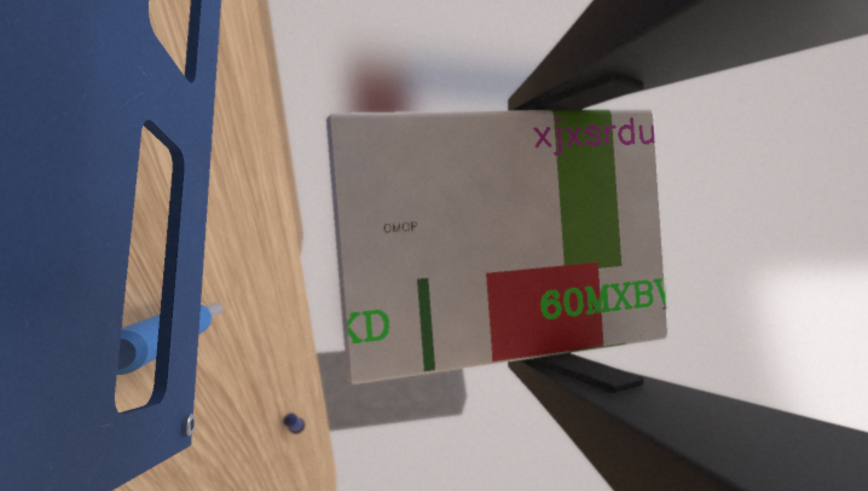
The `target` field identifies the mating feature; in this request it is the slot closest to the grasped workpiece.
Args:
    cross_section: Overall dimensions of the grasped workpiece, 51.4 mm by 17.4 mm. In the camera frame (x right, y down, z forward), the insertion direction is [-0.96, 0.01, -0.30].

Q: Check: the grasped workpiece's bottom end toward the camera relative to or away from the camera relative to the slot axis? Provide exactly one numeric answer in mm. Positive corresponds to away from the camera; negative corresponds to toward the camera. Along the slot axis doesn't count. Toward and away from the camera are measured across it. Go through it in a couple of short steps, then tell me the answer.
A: Leading end at (341, 248), slot at (155, 263)
Gap along the axis ≈ 35.7 mm
Pushed straight in, it lands at (130, 252)
Its miss has a component of 25.2 px toward the camera
Scale that way ≈ 2.49 px/mm
Offset = 25.2 / 2.49 = 10.1 mm
=> -10.1

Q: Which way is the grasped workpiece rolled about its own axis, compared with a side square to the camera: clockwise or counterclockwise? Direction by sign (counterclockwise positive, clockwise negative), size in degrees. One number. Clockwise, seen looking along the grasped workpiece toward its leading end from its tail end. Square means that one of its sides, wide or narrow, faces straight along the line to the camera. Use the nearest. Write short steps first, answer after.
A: Across its leading end, its midline runs from (331, 126) to (351, 369)
Square to the camera, that would run from (332, 126) to (351, 370)
So it's rolled about 1° counterclockwise
=> +1

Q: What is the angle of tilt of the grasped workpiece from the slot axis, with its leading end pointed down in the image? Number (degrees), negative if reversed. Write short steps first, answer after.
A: Leading end at (341, 248)
50 mm back along its center line: (573, 230)
If it were straight, that would be at (569, 244)
The difference has a component of 14.1 px up in the image
At about 4.32 px/mm, that's 14.1 / 4.32 = 3.3 mm
Its tail end leans asin(3.3 / 50) = 4° that way, so its leading end points down in the image
=> +4

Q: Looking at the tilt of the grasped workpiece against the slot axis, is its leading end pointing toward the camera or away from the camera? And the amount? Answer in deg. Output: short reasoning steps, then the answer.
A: Leading end at (341, 248)
50 mm back along its center line: (573, 230)
If it were straight, that would be at (569, 244)
The difference has a component of 5.7 px toward the camera
At about 1.77 px/mm, that's 5.7 / 1.77 = 3.2 mm
Its tail end leans asin(3.2 / 50) = 4° that way, so its leading end points away from the camera
=> Away, 4 degrees

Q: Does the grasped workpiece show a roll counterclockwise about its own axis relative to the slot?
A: Yes

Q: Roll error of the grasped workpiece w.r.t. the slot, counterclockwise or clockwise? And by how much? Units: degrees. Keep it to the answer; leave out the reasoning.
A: Counterclockwise, 13 degrees

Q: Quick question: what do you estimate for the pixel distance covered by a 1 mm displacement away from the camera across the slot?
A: 2.2

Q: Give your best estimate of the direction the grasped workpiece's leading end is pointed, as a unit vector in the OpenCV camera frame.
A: [-0.97, 0.08, -0.24]

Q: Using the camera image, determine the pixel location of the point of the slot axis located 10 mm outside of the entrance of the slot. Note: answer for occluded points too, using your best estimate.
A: (212, 262)

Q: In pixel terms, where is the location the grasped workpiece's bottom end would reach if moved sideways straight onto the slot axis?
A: (344, 259)

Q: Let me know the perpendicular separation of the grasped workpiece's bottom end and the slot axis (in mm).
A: 10.4 mm
